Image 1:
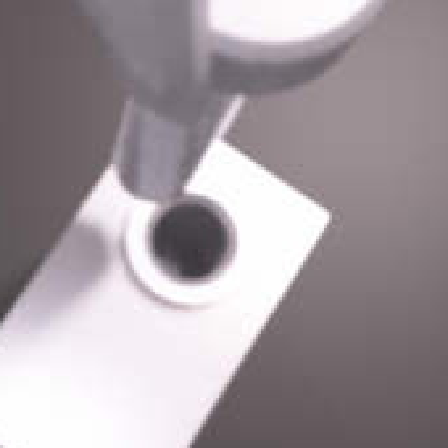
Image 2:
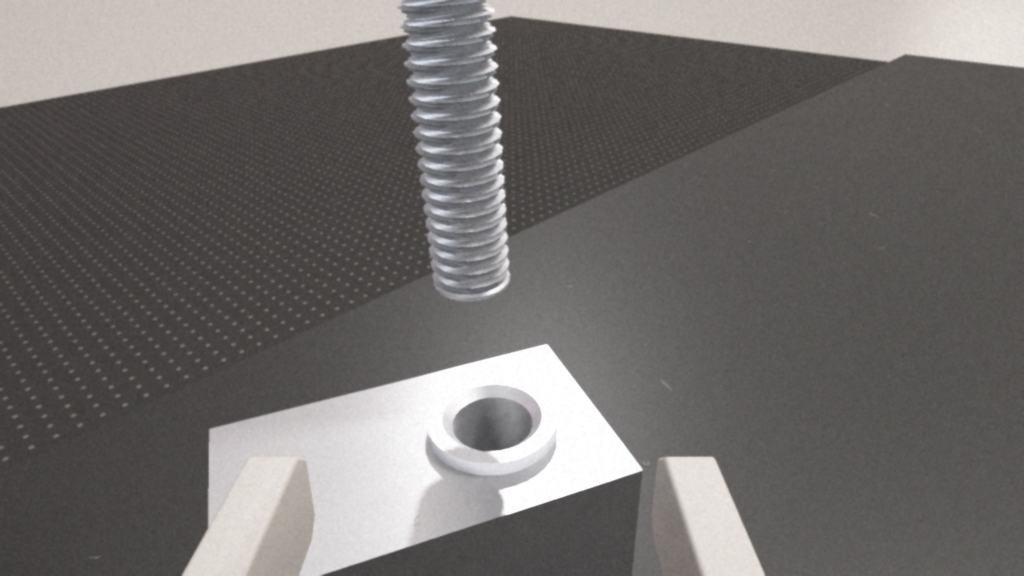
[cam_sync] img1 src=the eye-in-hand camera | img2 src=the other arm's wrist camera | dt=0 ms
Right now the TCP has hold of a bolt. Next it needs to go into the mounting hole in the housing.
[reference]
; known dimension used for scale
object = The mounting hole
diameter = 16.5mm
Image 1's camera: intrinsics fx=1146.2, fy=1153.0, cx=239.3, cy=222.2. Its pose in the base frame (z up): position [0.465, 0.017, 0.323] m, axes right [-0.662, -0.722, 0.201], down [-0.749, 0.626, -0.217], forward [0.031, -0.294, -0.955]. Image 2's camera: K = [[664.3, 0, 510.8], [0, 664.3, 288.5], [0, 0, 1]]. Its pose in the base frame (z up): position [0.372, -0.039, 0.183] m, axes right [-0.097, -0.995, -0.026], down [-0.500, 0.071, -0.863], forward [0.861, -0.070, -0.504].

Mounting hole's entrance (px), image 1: (191, 239)
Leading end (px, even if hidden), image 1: (154, 164)
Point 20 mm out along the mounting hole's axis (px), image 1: (208, 217)
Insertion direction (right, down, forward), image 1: [-0.20, 0.22, 0.96]
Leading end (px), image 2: (472, 282)
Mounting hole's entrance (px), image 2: (492, 415)
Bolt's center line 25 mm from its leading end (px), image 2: (460, 165)
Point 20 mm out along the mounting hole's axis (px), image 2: (487, 334)
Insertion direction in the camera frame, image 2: [0.03, 0.86, 0.50]
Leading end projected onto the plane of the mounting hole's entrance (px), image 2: (478, 374)
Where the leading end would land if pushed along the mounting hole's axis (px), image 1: (139, 194)
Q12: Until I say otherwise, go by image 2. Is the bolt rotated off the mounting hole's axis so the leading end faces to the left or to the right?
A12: Right
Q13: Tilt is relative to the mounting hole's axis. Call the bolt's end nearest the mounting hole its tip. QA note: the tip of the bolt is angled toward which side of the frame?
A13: Right
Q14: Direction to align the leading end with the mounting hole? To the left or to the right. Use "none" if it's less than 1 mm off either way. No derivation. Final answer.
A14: Right
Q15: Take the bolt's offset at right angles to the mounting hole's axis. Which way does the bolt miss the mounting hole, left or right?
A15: left
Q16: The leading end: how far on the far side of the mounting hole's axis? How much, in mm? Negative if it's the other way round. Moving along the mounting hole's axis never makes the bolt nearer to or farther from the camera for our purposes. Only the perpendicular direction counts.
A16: 14.0
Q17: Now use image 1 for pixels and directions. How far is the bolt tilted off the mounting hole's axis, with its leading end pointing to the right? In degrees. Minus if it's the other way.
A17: 1
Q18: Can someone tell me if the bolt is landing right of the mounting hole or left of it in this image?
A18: It's landing left of it.
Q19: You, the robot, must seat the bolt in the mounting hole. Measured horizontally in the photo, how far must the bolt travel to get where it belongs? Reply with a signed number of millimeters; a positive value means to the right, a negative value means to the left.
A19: +11.0 mm
